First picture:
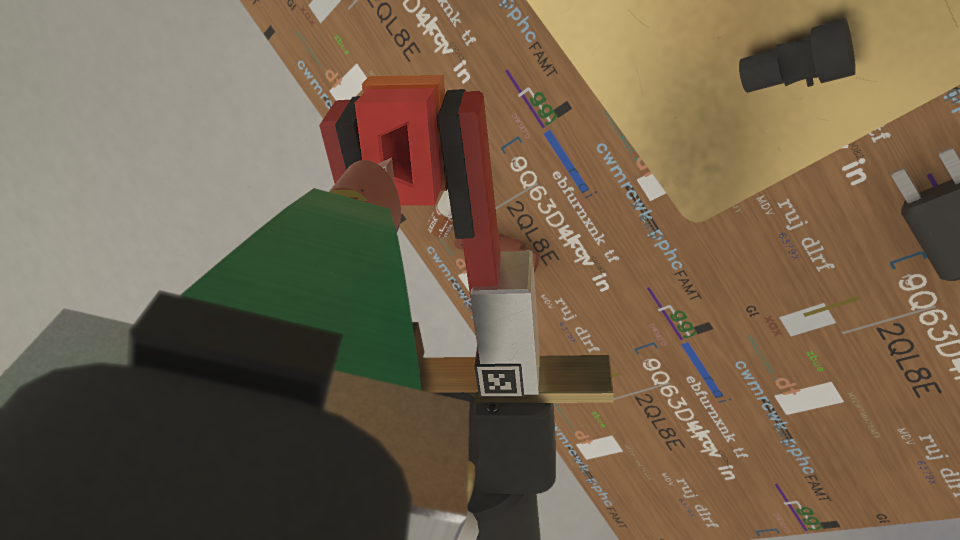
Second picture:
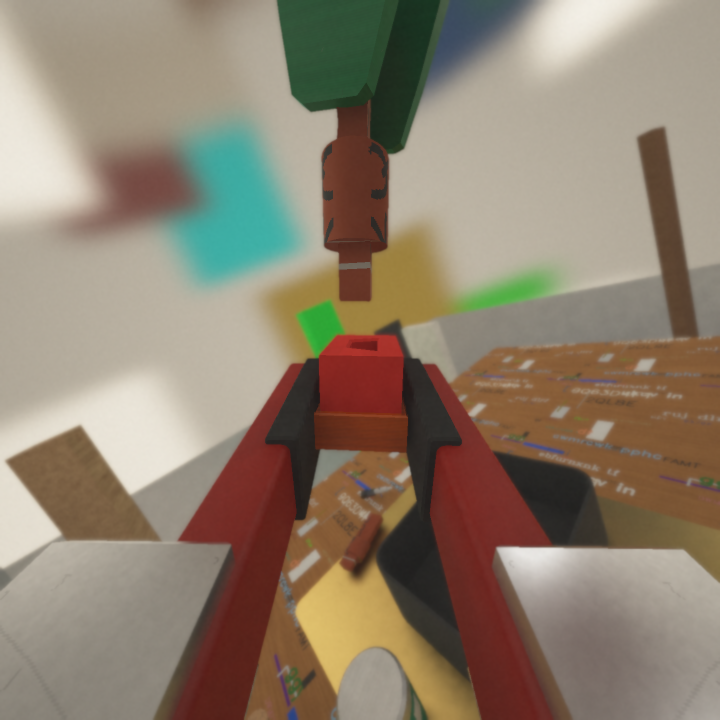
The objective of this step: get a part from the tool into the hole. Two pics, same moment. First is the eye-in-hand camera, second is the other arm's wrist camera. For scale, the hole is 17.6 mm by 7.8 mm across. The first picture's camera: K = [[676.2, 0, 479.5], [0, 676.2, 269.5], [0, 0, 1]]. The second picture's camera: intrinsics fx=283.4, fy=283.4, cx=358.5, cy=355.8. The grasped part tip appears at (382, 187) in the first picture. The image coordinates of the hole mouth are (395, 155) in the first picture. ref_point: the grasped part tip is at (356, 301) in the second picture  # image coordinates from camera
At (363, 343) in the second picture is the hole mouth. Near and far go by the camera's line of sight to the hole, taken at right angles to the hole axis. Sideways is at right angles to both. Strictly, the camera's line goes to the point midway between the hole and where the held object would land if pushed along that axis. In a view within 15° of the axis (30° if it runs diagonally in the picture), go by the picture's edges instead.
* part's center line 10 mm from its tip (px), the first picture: (373, 201)
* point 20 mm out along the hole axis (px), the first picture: (380, 182)
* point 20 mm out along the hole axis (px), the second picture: (364, 269)
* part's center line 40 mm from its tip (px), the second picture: (355, 123)
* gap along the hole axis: 12 mm
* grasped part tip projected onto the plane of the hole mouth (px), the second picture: (356, 346)
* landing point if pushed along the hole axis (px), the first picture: (391, 171)
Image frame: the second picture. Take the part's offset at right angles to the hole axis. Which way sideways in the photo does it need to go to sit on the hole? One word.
right
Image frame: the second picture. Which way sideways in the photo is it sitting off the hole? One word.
left
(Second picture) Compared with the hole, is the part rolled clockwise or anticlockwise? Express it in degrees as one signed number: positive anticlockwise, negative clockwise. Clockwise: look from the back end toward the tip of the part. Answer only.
-0.1
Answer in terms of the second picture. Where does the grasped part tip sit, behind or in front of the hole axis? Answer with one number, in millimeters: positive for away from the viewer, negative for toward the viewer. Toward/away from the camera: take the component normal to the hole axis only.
-4
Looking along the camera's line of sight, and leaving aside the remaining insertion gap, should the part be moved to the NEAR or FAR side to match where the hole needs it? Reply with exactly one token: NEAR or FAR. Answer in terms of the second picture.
FAR
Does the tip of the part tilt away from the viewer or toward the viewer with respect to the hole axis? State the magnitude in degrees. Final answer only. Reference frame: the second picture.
toward, 1.5°
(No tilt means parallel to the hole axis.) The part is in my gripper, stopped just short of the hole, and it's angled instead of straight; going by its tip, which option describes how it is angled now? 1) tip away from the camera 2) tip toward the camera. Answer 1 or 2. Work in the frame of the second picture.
2
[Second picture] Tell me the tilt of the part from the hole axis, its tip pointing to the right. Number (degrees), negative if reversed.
0.4
